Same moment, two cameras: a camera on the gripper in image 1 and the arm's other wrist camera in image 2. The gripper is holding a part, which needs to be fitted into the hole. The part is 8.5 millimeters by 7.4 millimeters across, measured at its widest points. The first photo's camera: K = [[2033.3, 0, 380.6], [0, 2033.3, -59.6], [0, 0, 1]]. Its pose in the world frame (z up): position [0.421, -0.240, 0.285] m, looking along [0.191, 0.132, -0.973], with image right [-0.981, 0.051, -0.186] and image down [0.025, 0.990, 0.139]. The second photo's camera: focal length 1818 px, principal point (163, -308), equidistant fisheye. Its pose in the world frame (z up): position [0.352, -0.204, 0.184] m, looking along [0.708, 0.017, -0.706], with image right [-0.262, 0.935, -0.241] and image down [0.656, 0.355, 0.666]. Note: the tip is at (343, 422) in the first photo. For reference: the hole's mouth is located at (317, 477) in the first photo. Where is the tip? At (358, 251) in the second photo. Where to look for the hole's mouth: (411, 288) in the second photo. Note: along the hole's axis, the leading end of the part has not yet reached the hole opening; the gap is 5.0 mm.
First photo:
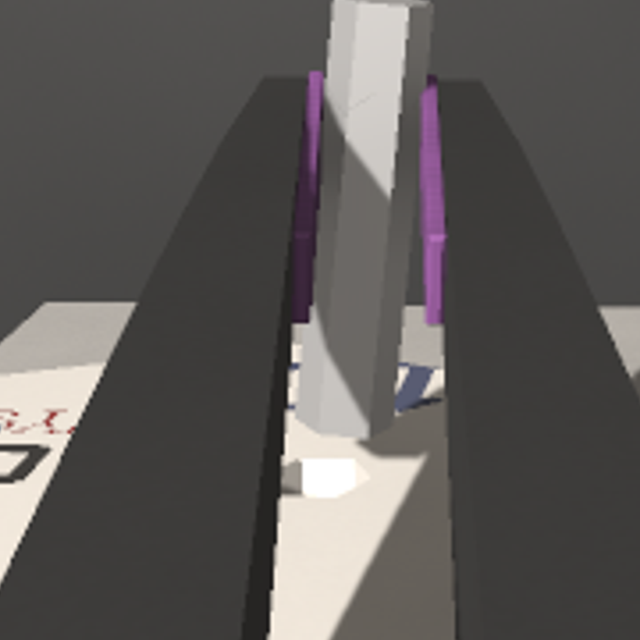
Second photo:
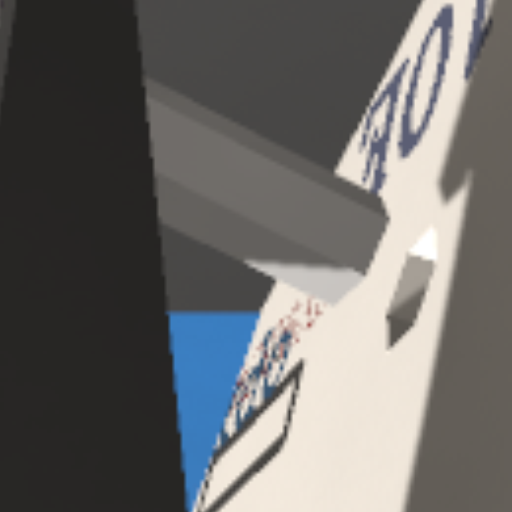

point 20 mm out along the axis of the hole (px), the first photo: (304, 253)
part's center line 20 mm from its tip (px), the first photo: (365, 195)
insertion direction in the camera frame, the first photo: [0.05, 0.99, 0.13]
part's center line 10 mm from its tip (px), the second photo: (232, 188)
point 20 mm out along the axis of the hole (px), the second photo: (144, 196)
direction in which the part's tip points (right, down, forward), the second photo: [0.87, 0.48, 0.06]
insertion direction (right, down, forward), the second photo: [0.93, 0.36, 0.02]
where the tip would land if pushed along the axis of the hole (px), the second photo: (425, 273)
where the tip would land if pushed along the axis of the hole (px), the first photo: (347, 478)
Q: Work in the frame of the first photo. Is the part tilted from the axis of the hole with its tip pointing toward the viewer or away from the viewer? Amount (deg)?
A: 2° toward
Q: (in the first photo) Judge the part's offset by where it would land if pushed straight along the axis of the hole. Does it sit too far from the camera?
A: No.
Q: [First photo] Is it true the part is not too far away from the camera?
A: Yes
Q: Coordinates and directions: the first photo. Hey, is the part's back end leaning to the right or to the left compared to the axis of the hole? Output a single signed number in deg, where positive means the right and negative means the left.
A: 8
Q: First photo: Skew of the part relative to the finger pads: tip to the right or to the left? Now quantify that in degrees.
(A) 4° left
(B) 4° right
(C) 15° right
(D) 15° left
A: A
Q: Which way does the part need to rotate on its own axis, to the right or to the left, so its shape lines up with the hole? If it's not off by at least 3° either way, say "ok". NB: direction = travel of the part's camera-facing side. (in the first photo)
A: left
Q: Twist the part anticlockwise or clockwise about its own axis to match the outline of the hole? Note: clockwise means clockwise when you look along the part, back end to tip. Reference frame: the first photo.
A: clockwise
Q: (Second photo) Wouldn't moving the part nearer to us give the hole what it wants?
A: No
